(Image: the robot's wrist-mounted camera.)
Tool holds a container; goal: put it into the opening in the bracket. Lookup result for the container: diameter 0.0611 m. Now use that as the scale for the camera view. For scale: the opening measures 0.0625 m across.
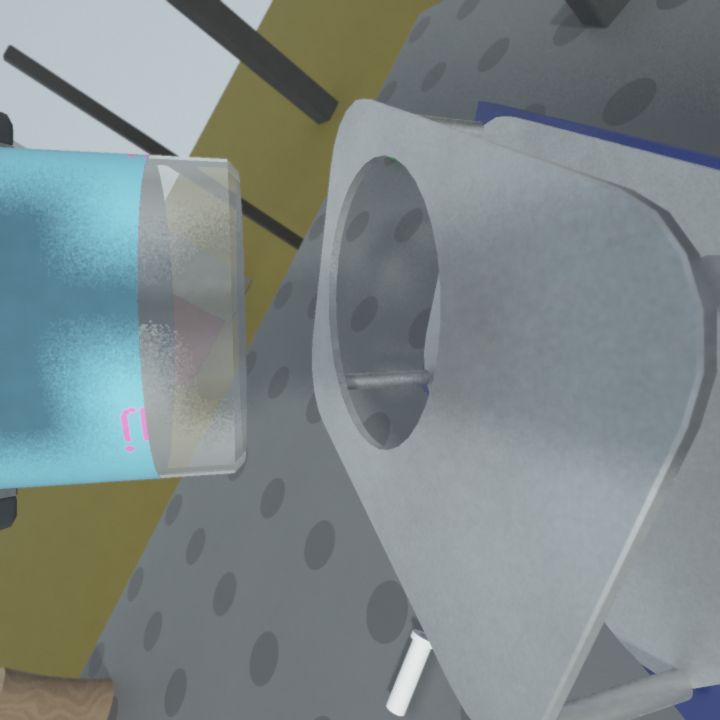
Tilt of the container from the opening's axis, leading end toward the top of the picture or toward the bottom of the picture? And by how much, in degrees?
1° down
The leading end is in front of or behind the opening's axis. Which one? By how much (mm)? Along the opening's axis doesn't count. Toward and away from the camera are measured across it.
0.5 mm behind
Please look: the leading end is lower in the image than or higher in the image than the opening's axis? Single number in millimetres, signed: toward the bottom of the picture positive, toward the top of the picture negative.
+2.2
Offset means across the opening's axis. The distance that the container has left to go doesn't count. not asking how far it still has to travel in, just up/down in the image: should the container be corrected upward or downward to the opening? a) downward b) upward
b
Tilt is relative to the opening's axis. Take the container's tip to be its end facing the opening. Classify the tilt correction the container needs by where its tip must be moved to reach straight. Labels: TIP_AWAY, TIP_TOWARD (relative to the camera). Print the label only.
TIP_AWAY
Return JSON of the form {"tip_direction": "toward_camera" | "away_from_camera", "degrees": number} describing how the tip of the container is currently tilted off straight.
{"tip_direction": "toward_camera", "degrees": 8}
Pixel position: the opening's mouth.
(371, 306)
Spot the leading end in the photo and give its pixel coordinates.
(240, 319)
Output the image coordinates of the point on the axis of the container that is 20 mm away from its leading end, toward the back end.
(135, 319)
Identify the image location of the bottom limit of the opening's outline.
(374, 446)
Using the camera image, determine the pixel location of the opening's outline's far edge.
(328, 307)
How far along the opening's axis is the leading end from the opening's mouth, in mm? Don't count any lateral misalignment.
28.5 mm
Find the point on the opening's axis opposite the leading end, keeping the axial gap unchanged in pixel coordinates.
(240, 308)
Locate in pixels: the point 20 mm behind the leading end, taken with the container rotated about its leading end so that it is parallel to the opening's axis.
(134, 321)
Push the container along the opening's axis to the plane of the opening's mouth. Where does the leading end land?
(371, 316)
